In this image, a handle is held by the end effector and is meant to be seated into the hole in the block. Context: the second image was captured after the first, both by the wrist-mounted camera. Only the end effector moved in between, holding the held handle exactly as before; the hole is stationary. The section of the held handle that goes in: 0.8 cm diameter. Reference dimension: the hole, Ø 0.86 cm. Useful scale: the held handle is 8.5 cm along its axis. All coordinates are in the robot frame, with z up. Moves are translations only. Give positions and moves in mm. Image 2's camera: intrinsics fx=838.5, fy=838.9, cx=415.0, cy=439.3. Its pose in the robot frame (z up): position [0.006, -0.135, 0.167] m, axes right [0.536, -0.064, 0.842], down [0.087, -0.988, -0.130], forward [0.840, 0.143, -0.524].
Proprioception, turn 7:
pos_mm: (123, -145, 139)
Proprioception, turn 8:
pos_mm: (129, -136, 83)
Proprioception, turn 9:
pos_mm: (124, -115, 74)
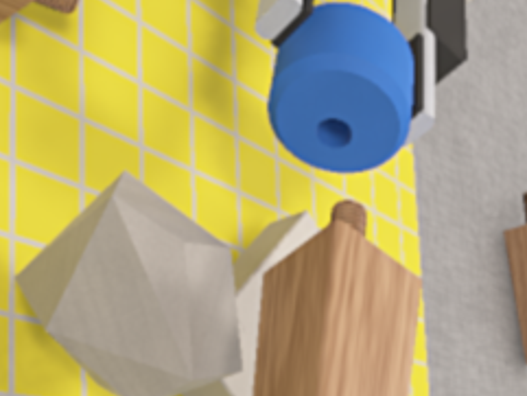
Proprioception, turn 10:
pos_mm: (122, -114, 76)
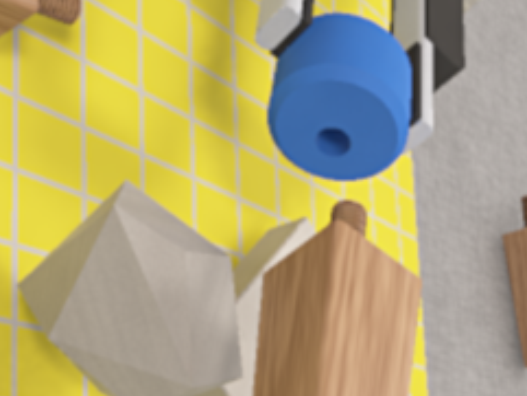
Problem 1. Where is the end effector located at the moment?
(122, -114, 76)
